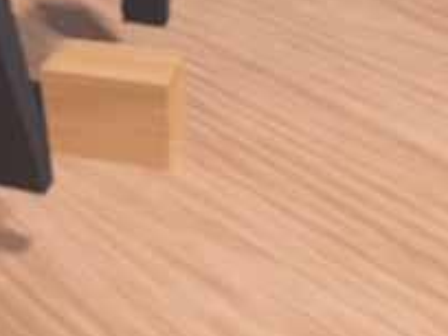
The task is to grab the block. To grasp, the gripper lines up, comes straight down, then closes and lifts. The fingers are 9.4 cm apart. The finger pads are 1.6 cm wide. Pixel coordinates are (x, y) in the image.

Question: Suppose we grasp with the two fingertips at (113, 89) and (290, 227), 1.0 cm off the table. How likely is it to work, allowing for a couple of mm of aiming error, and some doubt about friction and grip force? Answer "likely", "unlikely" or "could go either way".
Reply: could go either way
